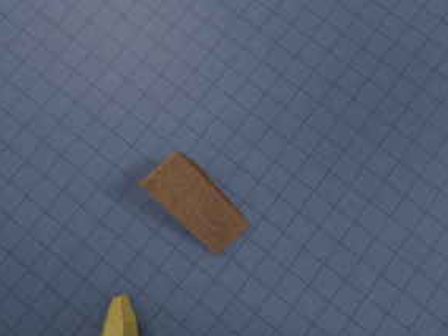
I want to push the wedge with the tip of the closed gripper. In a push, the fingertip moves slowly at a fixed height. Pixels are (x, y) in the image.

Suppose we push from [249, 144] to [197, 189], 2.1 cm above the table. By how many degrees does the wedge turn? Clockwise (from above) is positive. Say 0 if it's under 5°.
0
